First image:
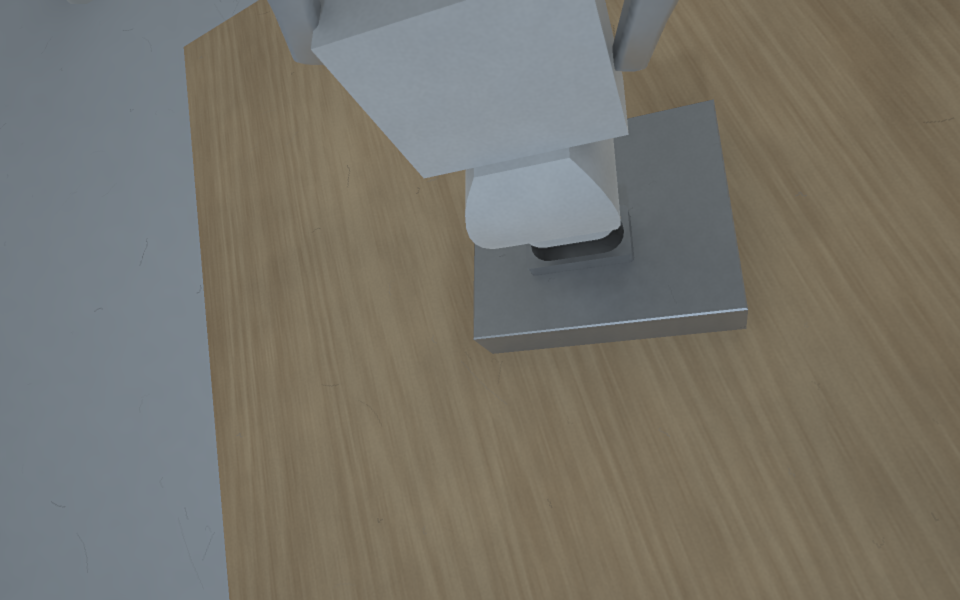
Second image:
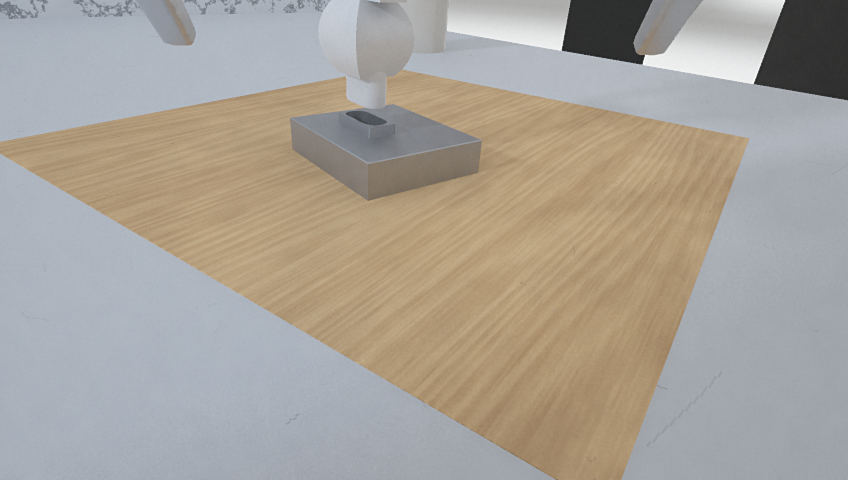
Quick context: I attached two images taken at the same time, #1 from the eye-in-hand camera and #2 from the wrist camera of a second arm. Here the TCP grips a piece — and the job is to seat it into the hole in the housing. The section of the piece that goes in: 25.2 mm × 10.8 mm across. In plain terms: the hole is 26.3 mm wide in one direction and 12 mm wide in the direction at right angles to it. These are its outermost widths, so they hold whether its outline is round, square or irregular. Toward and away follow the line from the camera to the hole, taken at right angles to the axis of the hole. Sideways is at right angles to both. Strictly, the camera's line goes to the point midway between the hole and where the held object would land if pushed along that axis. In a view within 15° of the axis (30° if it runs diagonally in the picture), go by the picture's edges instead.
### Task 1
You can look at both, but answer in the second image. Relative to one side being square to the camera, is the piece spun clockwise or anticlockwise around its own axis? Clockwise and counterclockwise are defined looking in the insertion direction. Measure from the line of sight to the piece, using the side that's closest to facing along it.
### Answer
anticlockwise
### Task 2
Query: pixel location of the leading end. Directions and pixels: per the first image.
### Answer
(570, 226)
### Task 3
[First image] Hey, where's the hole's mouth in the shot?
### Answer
(576, 237)
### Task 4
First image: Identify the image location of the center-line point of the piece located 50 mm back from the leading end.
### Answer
(512, 115)
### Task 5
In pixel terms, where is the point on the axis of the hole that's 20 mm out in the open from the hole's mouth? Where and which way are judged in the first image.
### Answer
(558, 203)
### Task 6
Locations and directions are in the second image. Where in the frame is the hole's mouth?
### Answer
(366, 117)
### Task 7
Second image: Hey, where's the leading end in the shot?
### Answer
(365, 102)
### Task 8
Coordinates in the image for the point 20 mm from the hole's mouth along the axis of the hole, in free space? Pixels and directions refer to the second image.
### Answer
(366, 75)
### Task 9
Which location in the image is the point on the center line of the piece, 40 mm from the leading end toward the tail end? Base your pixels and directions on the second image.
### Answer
(365, 11)
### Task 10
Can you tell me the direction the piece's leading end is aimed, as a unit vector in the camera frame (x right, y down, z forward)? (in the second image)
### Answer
[-0.06, 0.87, 0.49]
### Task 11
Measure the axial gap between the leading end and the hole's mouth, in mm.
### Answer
7.3 mm
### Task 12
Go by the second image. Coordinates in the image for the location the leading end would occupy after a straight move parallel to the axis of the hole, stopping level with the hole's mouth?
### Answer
(365, 117)
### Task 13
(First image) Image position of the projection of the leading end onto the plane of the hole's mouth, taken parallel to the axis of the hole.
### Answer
(576, 237)
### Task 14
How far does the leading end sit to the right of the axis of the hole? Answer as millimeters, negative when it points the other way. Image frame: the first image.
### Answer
0.0
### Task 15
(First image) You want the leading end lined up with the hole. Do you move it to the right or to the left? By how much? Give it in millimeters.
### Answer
0.0 mm
